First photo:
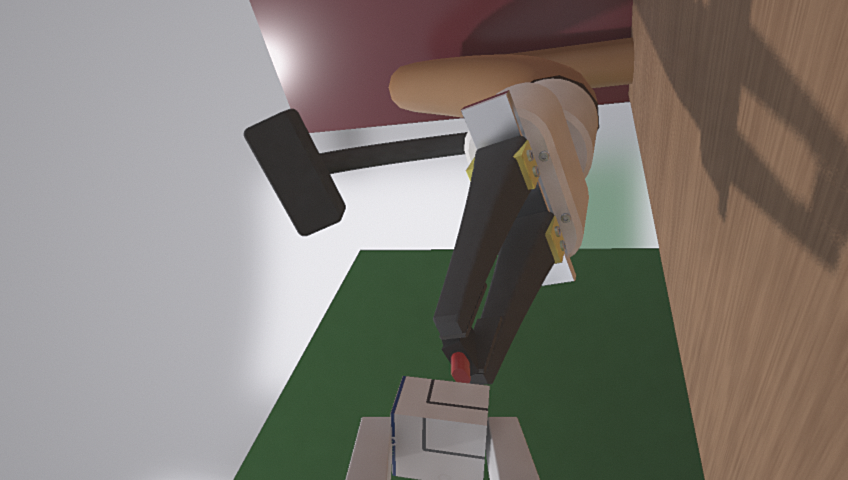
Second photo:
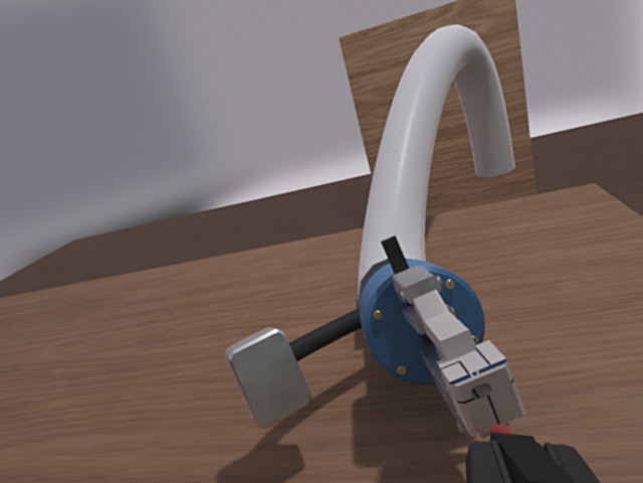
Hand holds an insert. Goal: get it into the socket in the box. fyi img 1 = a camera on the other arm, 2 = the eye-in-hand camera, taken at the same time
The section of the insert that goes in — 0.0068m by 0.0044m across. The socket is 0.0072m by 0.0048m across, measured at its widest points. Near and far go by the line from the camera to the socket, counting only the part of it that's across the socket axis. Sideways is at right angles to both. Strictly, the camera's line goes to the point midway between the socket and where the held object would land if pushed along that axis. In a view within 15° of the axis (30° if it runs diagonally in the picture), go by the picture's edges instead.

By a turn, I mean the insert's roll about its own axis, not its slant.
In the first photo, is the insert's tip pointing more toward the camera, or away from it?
toward
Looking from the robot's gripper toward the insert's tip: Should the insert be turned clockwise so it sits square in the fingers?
no
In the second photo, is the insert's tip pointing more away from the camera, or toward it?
away
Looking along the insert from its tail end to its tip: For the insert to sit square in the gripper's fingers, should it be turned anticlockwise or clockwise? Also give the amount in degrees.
anticlockwise, 6°
